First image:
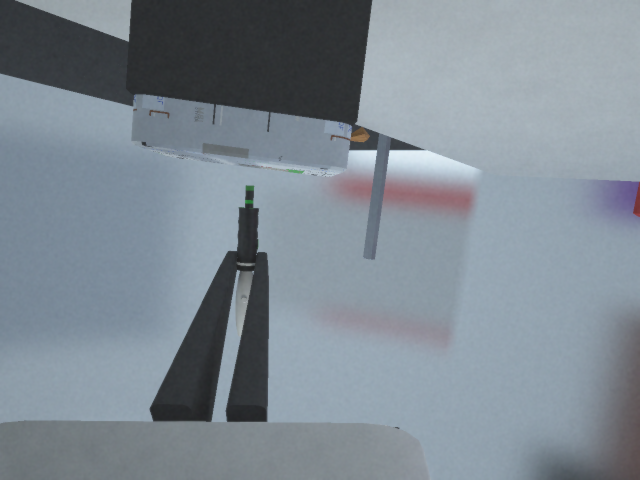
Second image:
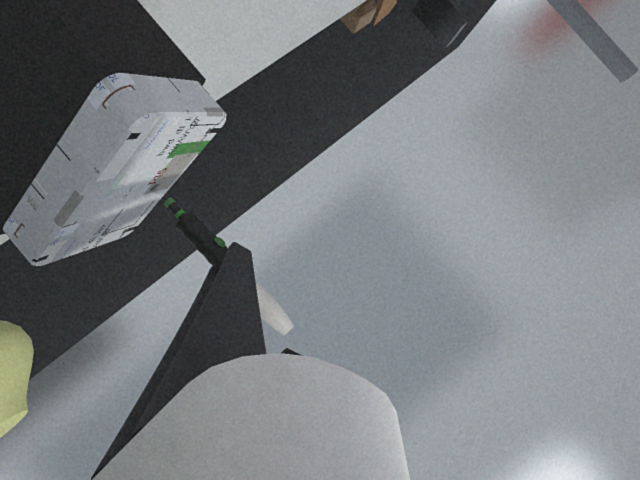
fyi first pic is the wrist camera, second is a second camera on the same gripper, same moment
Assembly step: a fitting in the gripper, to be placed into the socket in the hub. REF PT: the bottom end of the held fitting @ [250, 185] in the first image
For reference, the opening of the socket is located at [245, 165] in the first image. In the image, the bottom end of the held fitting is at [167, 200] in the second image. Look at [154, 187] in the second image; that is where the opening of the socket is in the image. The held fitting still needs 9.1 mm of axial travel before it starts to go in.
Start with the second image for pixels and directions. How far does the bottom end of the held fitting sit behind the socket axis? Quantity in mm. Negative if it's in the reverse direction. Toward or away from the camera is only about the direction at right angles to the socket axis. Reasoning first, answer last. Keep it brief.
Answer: The second image: tip at [167, 200], socket at [154, 187]
The first image: tip at [250, 185], socket at [245, 165]
Let g be the gap along the axis, d the offset away from the second image's camera, and s the offset to the right in the second image
s ≈ 0.6 mm
In the second image it looks 7.1 mm out along the axis: 0.95 g + 0.32 d = 7.1
In the first image it looks 2.8 mm across the axis (right is positive): -0.5 d + 0.87 s = 2.8
Solving: g = 9.0 mm, d = -4.6 mm
Answer: -4.6
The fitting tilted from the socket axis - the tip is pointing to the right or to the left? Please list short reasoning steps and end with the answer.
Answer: Tip at [167, 200]
50 mm back along its center line: [253, 293]
If it were straight, that would be at [249, 296]
The difference has a component of 5.6 px to the right
At about 2.6 px/mm, that's 5.6 / 2.6 = 2.2 mm
Its back end leans asin(2.2 / 50) = 3° that way, so its tip points to the left
Answer: left
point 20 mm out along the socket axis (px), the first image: [241, 208]
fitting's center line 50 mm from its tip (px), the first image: [245, 293]
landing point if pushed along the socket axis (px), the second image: [153, 183]
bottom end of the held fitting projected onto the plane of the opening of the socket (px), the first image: [252, 165]
